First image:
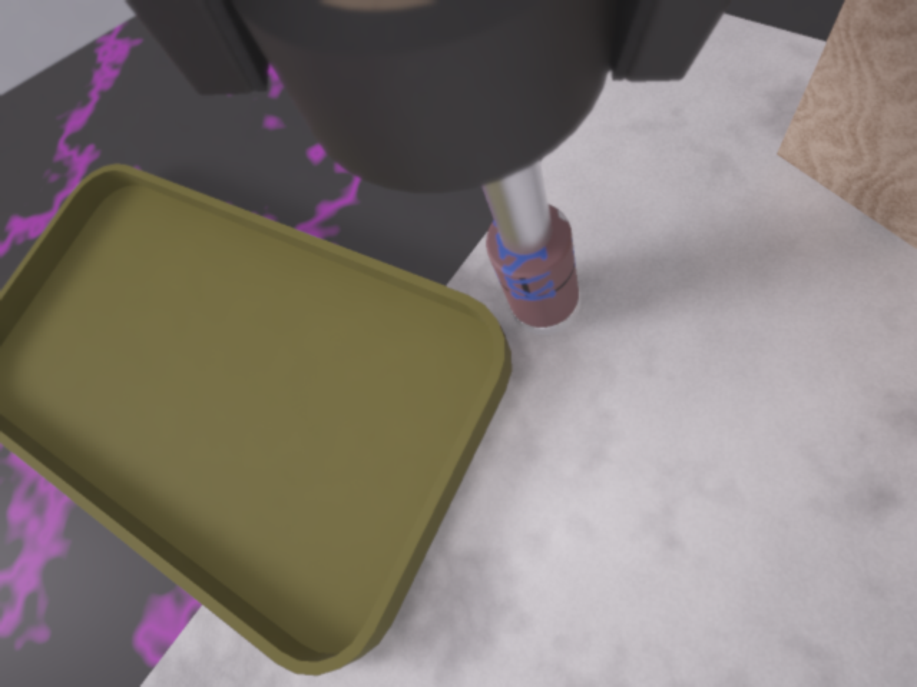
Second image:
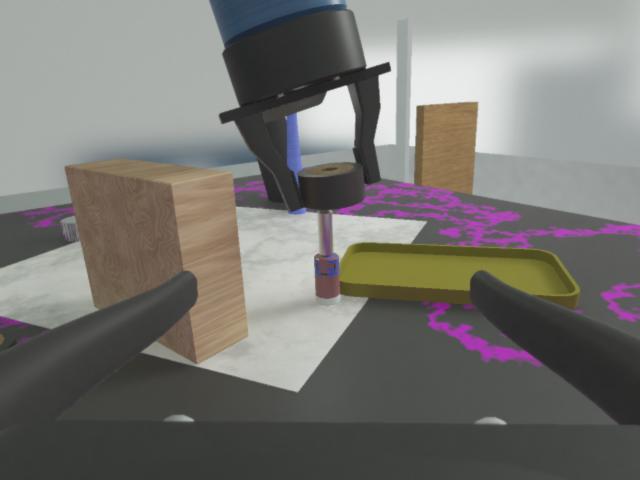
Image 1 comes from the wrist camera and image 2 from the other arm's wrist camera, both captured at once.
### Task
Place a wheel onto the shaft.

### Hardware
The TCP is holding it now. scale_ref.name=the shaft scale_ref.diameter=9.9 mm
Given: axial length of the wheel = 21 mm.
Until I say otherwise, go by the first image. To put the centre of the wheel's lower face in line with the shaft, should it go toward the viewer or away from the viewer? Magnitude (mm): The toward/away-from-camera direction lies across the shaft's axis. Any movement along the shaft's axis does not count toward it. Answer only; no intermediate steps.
Toward, 6 mm
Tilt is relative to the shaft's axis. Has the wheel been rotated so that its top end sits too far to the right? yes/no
yes
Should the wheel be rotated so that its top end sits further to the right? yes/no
no
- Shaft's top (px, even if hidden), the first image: x=495, y=119
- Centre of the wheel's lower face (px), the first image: x=451, y=66
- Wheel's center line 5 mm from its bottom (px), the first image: x=444, y=33
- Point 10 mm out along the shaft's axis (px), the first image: x=480, y=61
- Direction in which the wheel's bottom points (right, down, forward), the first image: [0.17, 0.34, 0.93]
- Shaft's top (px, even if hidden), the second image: x=324, y=209
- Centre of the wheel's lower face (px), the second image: x=333, y=201
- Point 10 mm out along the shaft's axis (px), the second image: x=324, y=193
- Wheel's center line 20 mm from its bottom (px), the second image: x=329, y=170
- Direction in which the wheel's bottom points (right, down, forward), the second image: [0.12, 0.93, 0.34]
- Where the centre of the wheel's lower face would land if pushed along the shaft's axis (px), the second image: x=333, y=210
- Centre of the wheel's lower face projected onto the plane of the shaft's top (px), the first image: x=462, y=99
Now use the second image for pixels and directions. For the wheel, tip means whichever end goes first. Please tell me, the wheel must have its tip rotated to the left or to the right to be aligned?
To the left.
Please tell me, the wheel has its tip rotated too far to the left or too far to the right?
Too far to the right.
